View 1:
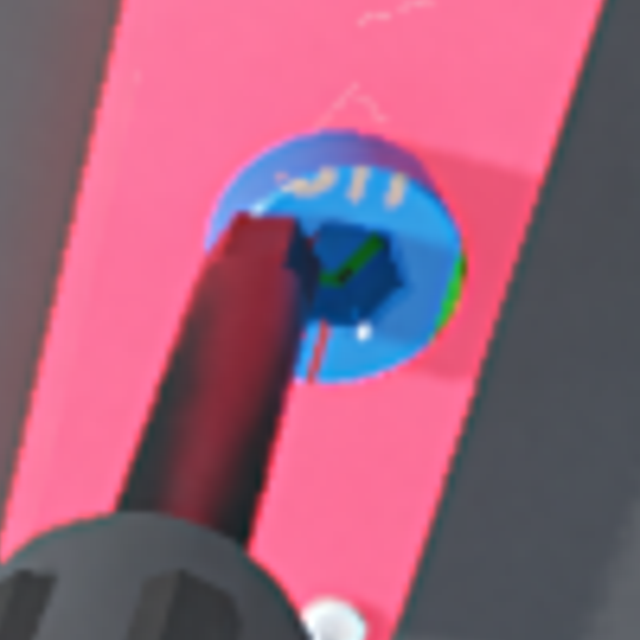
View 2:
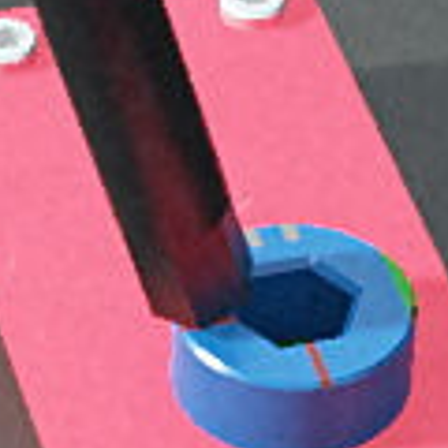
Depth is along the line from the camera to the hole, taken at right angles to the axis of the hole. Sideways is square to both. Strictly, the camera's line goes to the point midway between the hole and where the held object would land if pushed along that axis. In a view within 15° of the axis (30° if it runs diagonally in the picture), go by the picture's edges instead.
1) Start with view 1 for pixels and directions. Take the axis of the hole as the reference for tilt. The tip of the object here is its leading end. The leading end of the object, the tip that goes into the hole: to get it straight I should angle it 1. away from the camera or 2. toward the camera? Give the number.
2

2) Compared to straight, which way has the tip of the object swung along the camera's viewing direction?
Away from the camera

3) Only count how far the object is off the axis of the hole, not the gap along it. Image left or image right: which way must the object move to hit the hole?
Image right

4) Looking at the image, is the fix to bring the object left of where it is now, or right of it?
The fix is to bring it right.

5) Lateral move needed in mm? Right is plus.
4.9 mm

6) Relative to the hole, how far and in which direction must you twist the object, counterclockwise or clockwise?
Twist it 10° clockwise.

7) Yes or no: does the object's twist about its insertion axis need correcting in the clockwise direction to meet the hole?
Yes

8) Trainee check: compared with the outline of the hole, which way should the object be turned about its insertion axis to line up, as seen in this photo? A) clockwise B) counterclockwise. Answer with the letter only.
A

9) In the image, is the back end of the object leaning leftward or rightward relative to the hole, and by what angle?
Leftward, 14°

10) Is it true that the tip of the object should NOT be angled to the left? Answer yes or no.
no

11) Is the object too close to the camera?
Yes.
